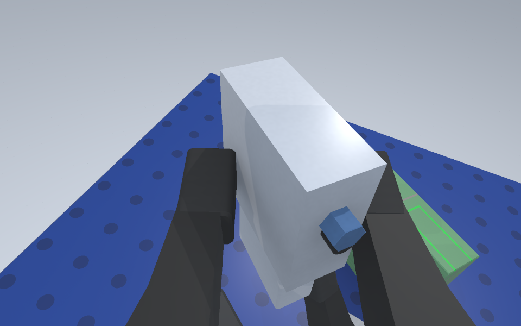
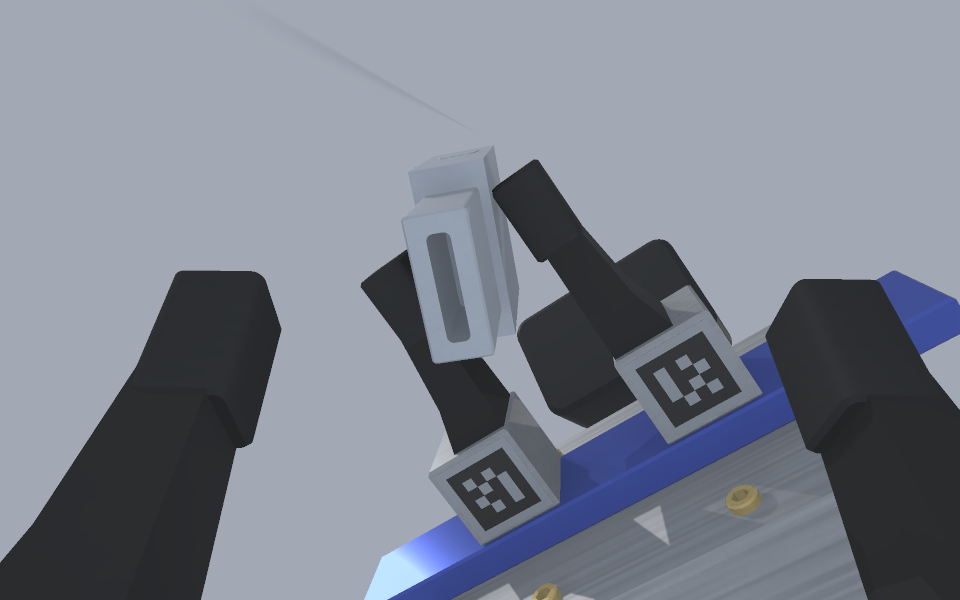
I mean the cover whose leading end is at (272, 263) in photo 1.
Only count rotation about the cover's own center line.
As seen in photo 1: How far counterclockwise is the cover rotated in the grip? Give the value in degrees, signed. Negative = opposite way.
25.0
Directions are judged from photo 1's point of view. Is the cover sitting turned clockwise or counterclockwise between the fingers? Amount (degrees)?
counterclockwise, 25.0°
